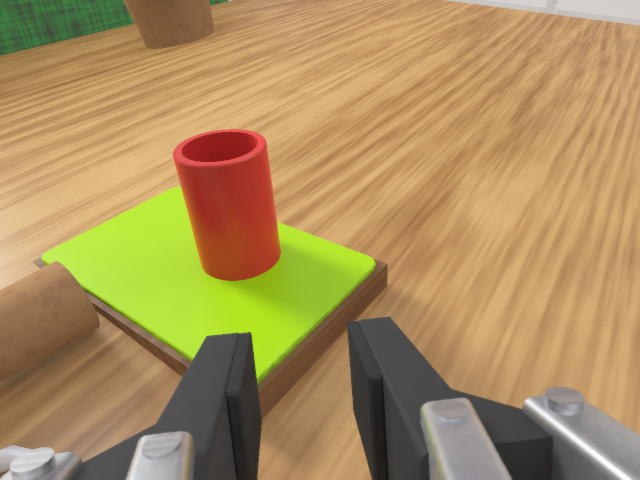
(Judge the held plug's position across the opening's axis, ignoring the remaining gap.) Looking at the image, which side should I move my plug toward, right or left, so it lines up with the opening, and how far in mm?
Right, 5 mm

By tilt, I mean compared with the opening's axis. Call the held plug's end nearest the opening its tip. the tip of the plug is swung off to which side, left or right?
right

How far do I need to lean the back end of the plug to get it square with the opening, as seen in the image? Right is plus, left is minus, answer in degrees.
6.3°
